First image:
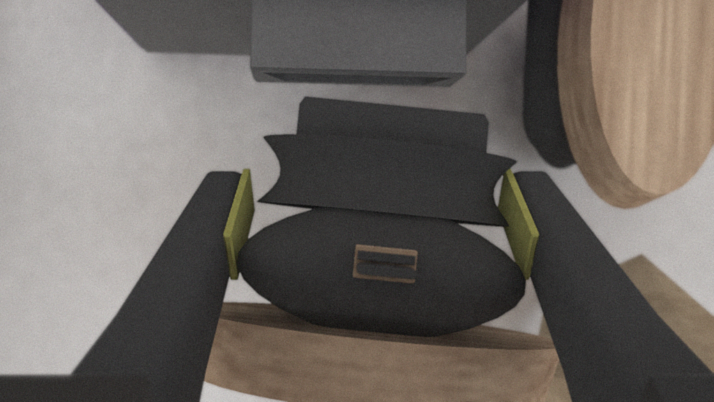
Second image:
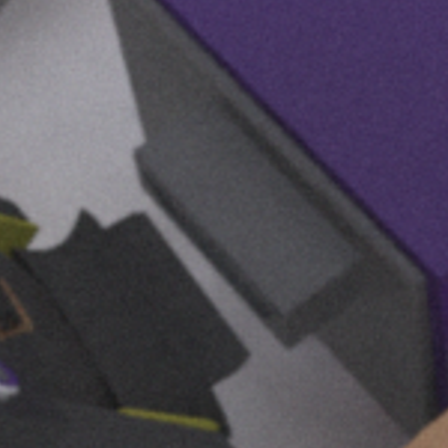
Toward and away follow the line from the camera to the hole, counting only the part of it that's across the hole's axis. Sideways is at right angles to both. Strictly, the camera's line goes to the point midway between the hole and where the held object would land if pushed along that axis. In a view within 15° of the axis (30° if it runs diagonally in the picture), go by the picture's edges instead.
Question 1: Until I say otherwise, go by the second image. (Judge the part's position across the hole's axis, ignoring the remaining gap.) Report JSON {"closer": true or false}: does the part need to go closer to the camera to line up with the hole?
{"closer": false}

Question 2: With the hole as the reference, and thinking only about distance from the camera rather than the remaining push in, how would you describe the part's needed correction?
Further from the camera

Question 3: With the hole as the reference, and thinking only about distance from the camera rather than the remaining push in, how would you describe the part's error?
Closer to the camera than the target

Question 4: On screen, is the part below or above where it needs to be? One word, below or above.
below

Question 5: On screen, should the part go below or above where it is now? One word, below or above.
above

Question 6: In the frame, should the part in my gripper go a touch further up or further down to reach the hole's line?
up

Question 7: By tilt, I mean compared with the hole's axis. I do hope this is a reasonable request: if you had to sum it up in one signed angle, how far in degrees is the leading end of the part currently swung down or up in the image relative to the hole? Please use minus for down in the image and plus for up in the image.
-6°

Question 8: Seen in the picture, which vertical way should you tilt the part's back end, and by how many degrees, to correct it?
Down, 6°

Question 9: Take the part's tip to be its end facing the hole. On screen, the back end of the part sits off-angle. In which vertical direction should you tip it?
Down
